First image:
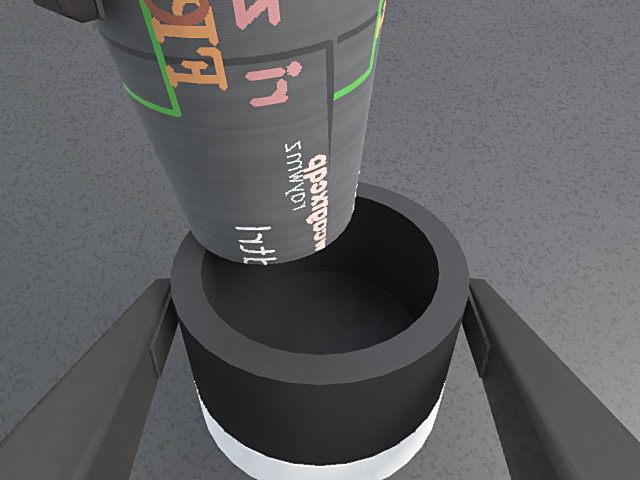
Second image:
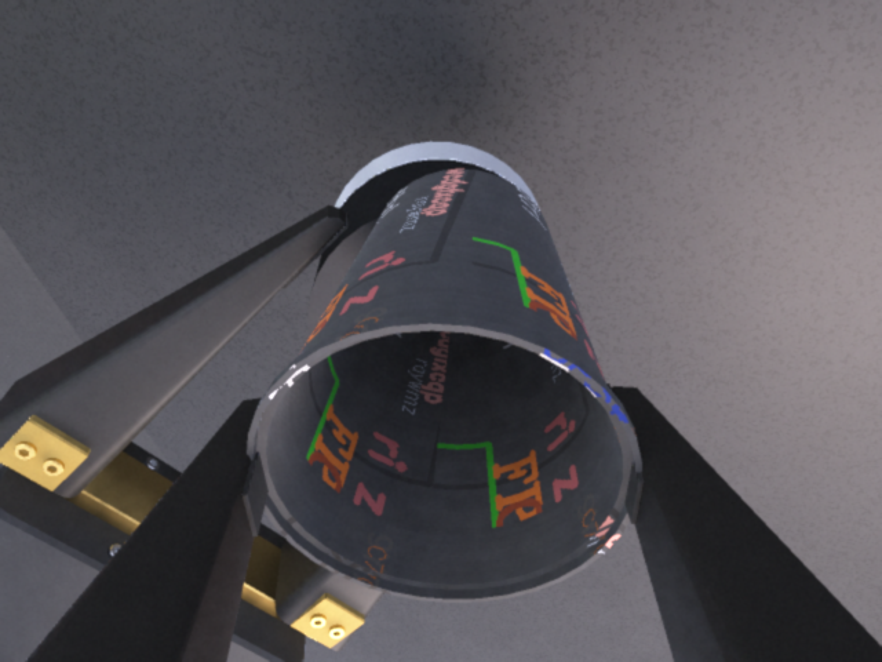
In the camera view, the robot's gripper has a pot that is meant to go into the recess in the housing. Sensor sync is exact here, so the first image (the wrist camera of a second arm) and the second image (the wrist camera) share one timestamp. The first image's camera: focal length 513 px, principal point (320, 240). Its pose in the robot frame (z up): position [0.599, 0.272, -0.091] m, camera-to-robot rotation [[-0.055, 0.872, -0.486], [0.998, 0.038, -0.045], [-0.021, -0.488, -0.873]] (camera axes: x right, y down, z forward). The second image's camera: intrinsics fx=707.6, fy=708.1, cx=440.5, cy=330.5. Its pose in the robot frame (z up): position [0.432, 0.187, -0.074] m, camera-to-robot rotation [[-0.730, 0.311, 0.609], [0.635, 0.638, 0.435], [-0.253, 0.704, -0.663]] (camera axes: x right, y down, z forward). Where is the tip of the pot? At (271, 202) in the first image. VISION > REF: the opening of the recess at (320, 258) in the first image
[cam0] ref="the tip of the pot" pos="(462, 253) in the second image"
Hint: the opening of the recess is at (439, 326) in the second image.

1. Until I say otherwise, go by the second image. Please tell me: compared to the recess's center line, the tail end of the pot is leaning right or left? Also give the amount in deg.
left, 5.2 degrees
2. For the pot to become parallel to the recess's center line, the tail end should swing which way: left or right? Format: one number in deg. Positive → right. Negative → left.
5.2
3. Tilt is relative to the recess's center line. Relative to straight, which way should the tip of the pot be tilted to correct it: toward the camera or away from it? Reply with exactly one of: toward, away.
away
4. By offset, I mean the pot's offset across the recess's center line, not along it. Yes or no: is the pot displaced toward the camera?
Yes
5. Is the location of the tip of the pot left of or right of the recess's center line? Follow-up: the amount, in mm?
right, 7 mm
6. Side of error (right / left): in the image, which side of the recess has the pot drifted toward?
Right
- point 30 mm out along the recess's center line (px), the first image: (320, 145)
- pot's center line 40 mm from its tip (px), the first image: (250, 54)
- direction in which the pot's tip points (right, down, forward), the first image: [0.04, 0.70, 0.71]
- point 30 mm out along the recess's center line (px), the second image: (441, 397)
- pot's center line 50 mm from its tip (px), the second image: (450, 384)
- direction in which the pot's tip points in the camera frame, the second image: [0.07, -0.57, 0.82]
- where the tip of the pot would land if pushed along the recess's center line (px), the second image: (461, 249)
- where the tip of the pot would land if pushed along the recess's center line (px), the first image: (271, 209)
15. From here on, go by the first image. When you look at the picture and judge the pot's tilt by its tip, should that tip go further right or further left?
The tip should go further left.
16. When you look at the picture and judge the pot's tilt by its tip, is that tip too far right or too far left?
The tip is too far right.
